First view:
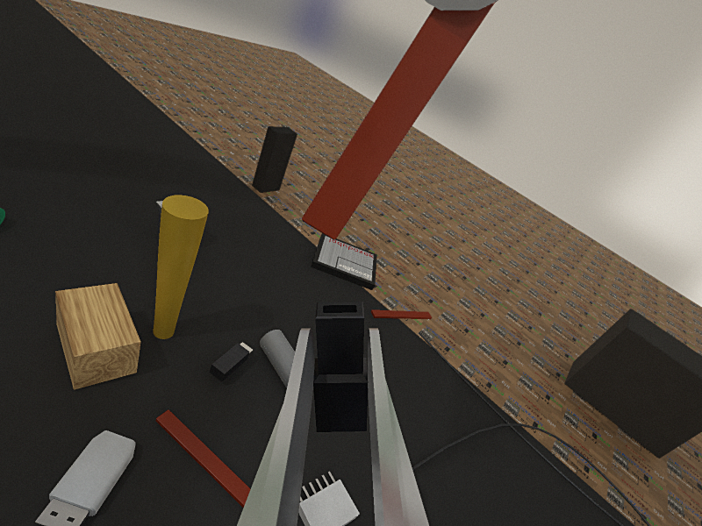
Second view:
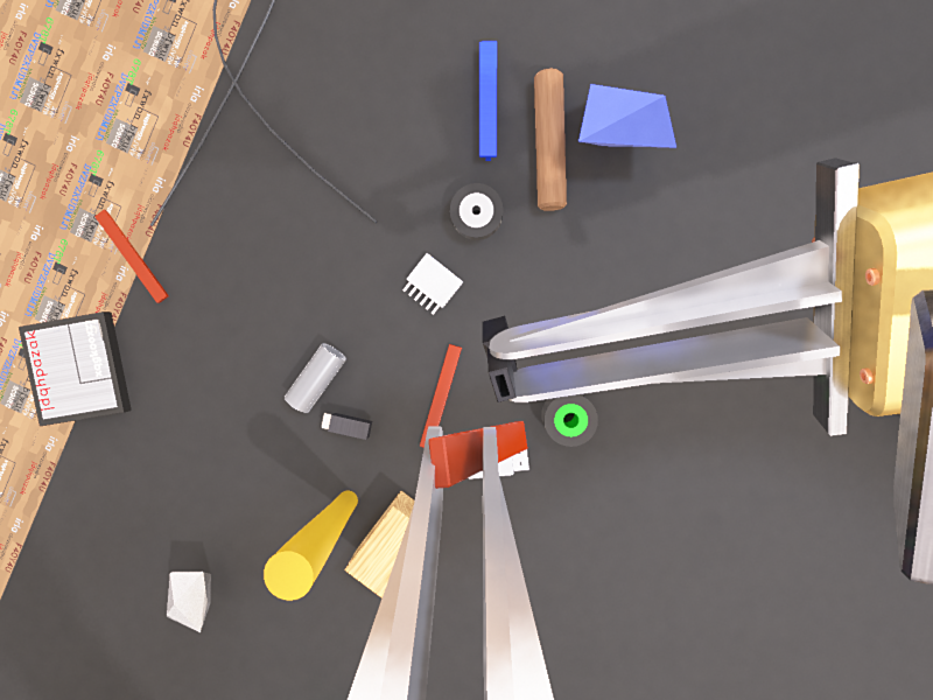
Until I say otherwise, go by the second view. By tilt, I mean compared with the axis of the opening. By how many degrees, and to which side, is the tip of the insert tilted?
12° to the right
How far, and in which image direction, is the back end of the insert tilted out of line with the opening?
12° to the left
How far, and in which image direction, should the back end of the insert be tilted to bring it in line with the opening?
12° to the right
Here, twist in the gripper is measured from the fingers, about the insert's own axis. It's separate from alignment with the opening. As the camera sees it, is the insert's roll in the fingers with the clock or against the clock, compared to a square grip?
against the clock
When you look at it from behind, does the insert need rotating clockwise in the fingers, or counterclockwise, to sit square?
clockwise
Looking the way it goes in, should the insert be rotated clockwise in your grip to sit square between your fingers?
Yes
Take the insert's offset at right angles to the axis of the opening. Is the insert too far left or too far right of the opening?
right
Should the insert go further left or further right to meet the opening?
left
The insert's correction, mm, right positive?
-4.5 mm
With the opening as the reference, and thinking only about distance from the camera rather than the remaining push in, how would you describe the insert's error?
Further from the camera than the target
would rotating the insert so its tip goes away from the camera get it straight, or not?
no
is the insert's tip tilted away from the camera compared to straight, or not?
yes
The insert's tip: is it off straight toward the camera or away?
Away, by 32°.
